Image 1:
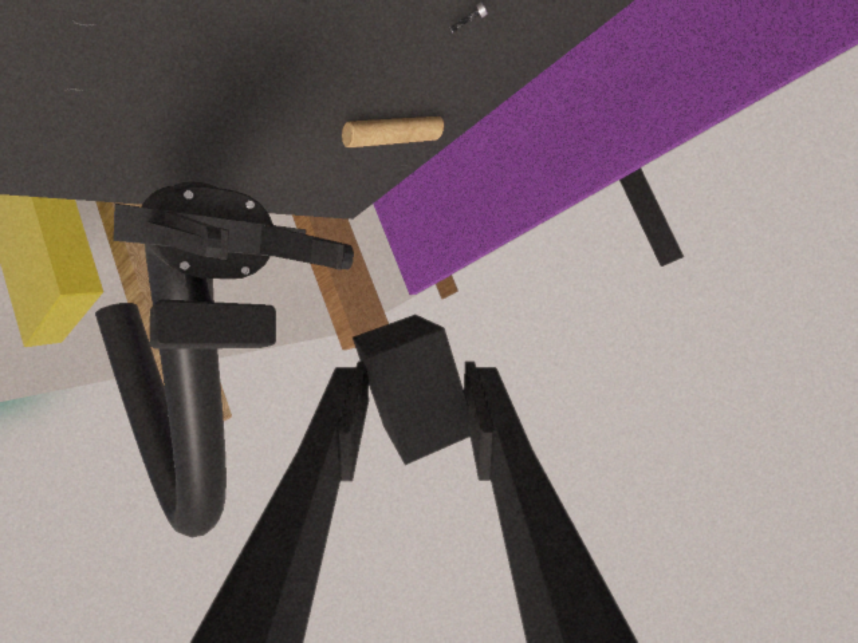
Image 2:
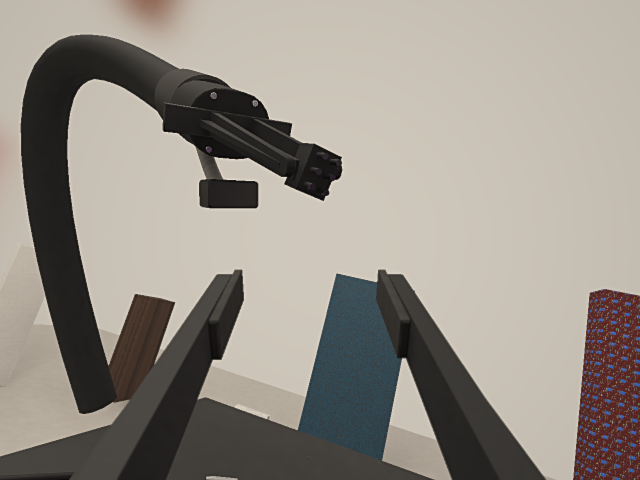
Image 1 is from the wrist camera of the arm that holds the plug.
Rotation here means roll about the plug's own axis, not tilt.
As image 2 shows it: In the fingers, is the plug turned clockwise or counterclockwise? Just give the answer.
clockwise
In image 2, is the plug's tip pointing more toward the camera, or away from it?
toward
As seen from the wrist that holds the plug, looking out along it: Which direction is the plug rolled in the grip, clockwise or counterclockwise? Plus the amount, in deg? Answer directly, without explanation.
18° counterclockwise
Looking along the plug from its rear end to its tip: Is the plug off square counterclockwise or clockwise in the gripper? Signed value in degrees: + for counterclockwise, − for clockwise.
18
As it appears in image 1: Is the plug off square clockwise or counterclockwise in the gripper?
counterclockwise
